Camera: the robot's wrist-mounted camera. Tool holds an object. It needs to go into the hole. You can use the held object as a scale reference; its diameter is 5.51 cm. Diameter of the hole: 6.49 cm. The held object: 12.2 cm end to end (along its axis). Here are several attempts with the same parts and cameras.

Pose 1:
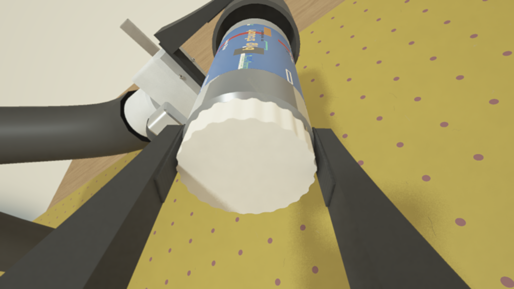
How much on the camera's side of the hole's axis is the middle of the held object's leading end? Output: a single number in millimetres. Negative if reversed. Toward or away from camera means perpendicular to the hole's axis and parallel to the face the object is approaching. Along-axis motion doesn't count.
-2
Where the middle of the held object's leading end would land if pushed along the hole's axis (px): [255, 51]
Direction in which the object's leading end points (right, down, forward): [0.02, -0.65, 0.76]

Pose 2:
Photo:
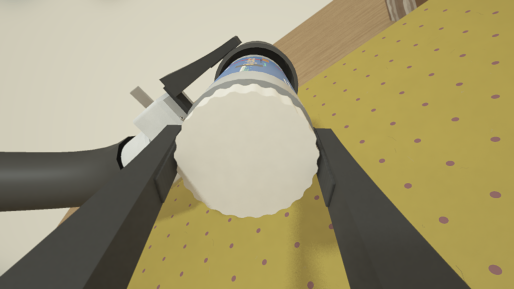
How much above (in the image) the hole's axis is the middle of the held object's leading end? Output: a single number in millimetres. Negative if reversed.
0
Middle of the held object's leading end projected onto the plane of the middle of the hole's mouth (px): [254, 89]
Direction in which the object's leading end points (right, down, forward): [0.01, -0.43, 0.90]

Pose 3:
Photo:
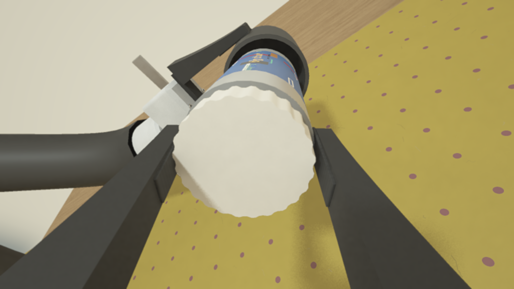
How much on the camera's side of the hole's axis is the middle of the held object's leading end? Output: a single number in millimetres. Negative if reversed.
-2
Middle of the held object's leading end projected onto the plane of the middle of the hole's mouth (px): [263, 83]
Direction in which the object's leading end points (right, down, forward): [0.09, -0.47, 0.88]

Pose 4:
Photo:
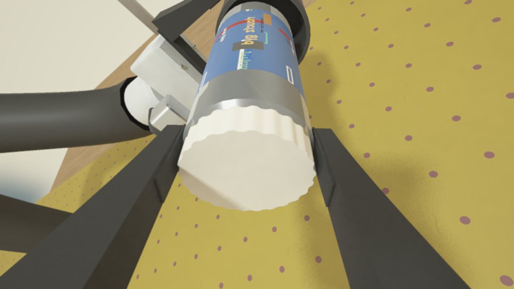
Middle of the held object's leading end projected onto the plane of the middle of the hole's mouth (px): [254, 40]
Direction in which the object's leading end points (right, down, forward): [0.02, -0.73, 0.68]

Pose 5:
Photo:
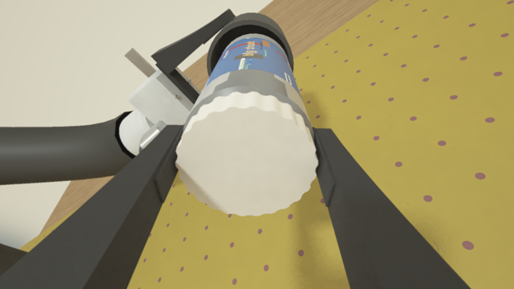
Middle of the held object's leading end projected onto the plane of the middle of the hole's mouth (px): [254, 68]
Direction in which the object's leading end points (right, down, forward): [0.01, -0.57, 0.82]

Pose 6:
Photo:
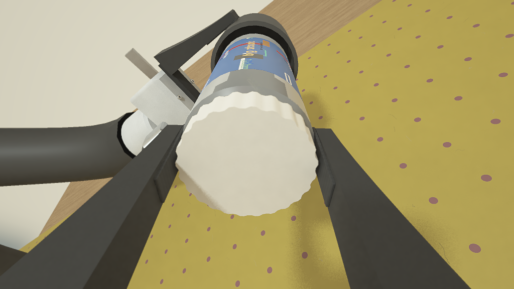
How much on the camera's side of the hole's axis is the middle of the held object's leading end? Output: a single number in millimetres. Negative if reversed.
0
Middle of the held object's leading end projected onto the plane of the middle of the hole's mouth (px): [254, 69]
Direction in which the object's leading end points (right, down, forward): [0.01, -0.57, 0.82]

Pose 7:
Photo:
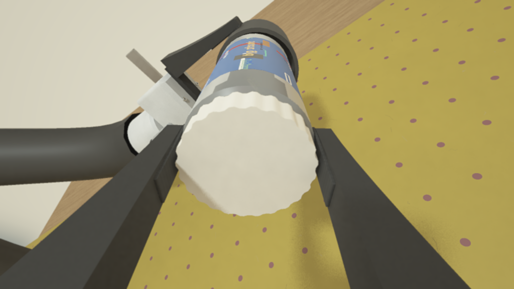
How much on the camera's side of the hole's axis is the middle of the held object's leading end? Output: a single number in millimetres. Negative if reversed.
+6
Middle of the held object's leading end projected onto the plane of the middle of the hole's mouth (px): [254, 66]
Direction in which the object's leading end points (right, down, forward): [0.01, -0.57, 0.82]

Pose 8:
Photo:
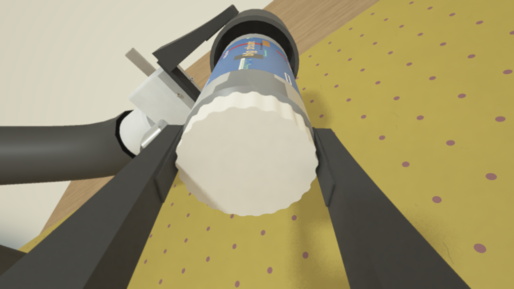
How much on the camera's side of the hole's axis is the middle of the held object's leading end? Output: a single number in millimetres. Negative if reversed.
-4
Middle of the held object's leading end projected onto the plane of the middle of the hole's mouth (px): [254, 70]
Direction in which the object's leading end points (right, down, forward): [0.01, -0.57, 0.82]
